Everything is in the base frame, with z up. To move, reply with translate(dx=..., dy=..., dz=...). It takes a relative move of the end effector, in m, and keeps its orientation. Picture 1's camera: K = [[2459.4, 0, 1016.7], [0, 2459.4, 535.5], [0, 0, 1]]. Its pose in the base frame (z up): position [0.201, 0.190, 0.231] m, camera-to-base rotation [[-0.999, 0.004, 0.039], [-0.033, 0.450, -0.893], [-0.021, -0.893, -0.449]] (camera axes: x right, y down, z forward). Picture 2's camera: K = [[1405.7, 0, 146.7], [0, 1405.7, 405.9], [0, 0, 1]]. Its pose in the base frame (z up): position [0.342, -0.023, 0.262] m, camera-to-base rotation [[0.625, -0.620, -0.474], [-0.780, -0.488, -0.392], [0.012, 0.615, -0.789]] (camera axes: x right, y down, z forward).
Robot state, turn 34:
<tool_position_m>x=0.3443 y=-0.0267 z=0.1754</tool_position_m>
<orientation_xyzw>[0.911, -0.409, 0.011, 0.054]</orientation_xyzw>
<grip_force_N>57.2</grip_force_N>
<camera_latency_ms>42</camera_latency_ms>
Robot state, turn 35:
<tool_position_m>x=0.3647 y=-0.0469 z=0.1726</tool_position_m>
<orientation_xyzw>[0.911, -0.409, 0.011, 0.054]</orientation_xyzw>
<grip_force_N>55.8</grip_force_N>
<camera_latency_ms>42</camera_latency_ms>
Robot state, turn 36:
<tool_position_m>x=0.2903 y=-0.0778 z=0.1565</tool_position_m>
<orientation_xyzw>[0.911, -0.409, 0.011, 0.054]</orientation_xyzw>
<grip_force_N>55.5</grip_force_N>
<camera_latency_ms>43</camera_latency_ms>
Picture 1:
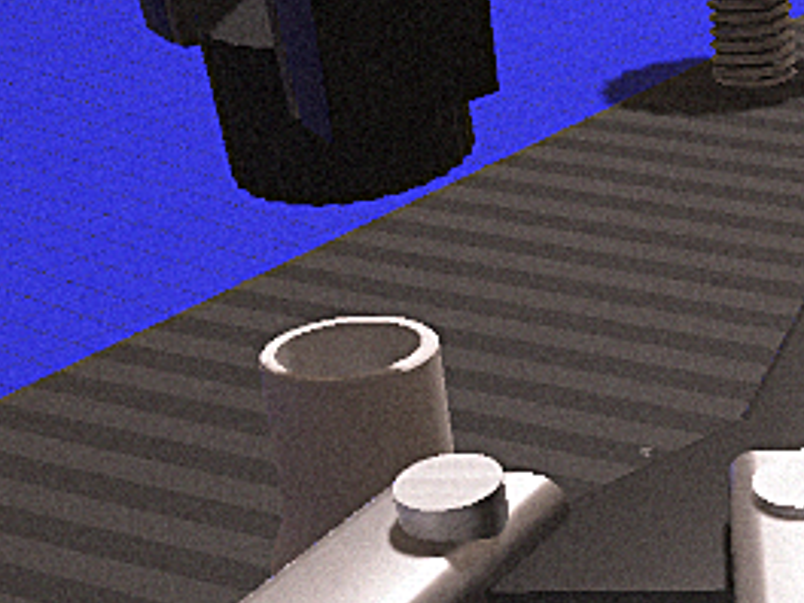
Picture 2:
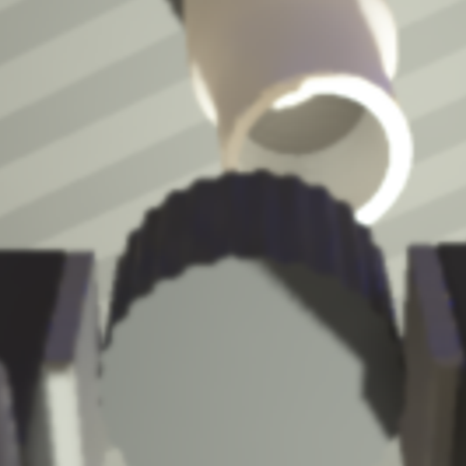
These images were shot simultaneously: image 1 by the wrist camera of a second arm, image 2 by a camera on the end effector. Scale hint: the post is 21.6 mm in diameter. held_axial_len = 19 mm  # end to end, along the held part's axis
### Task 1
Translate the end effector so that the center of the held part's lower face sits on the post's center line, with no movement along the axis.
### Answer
translate(dx=0.0065, dy=-0.0068, dz=0.0000)
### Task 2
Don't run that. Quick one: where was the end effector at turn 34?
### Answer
x=0.3443 y=-0.0267 z=0.1754
